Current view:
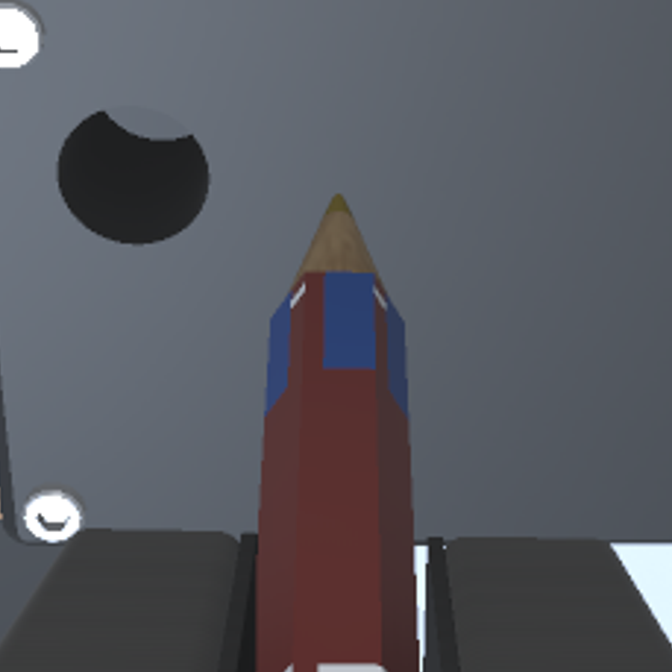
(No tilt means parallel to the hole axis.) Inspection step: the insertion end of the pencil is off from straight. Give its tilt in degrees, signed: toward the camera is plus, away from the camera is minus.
5°

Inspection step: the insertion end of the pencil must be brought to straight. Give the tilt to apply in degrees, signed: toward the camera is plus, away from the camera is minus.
-5°

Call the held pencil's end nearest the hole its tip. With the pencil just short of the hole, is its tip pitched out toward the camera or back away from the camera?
Out toward the camera

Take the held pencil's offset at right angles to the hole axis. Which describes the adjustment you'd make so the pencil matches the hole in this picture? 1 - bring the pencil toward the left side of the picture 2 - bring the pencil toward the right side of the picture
1

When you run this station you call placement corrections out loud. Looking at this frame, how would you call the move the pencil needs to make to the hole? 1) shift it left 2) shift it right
1

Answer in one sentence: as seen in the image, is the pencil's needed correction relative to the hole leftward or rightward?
Its needed correction is leftward.
